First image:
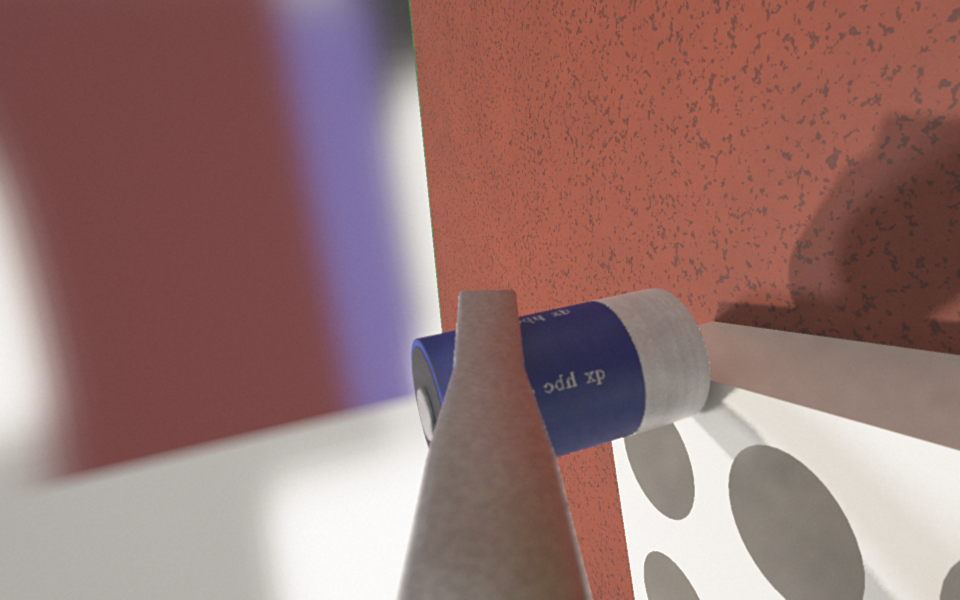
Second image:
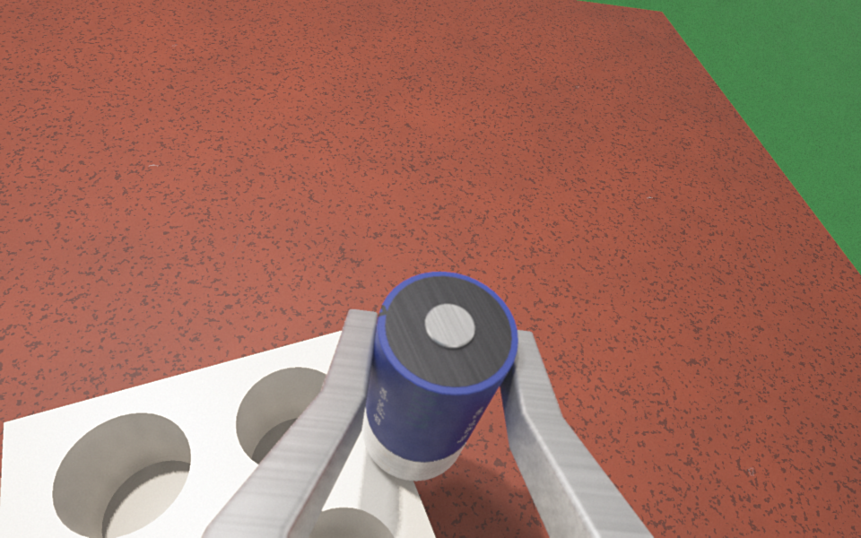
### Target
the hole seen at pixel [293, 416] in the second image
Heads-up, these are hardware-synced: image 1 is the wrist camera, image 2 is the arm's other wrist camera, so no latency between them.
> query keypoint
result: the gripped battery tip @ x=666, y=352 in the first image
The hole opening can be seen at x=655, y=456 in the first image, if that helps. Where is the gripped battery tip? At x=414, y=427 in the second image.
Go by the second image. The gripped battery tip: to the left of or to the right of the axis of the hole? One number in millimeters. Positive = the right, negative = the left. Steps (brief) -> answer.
Tip at x=414, y=427, hole at x=293, y=416
Gap along the axis ≈ 3.5 mm
Pushed straight in, it lands at x=412, y=431
Its miss has a component of 120.0 px to the right
Scale that way ≈ 3.13 px/mm
Offset = 120.0 / 3.13 = 38.3 mm
=> +38.3
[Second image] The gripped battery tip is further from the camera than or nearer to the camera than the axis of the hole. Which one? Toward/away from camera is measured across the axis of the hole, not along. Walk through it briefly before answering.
The second image: tip at x=414, y=427, hole at x=293, y=416
The first image: tip at x=666, y=352, hole at x=655, y=456
Let g be the gap along the axis, d the offset away from the second image's camera, and s the offset to the right in the second image
s ≈ 38.3 mm
In the second image it looks -10.3 mm out along the axis: 0.4 g + 0.88 d - 0.24 s = -10.3
In the first image it looks -11.3 mm out along the axis: 0.89 g + 0.3 d - 0.35 s = -11.3
Solving: g = 3.3 mm, d = -2.8 mm
=> nearer
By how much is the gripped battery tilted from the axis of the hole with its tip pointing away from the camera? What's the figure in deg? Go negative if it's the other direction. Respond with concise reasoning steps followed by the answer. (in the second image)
Tip at x=414, y=427
50 mm back along its center line: x=441, y=350
If it were straight, that would be at x=440, y=347
The difference has a component of 3.2 px nearer to the camera
At about 3.53 px/mm, that's 3.2 / 3.53 = 0.9 mm
Its back end leans asin(0.9 / 50) = 1° that way, so its tip points further from the camera
=> +1
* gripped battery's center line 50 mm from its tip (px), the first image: x=476, y=401
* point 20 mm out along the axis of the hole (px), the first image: x=592, y=475
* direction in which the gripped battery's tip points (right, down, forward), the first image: [0.94, -0.19, 0.30]
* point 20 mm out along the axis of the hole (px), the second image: x=290, y=387
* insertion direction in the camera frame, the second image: [-0.16, 0.63, 0.76]
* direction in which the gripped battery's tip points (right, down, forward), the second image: [-0.17, 0.62, 0.77]
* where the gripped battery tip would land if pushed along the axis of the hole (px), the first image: x=677, y=349
